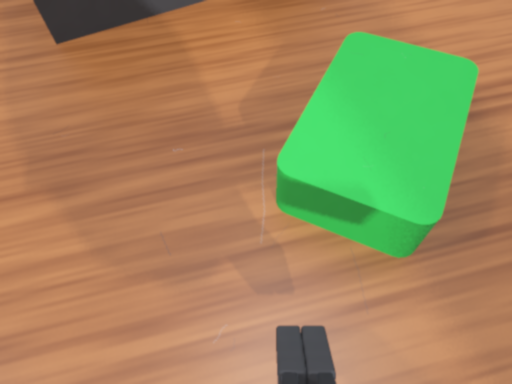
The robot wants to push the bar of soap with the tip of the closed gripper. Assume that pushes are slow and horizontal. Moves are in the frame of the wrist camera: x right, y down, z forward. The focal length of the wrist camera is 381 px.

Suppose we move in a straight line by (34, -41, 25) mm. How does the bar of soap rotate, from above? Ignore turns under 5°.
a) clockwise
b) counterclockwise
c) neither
b
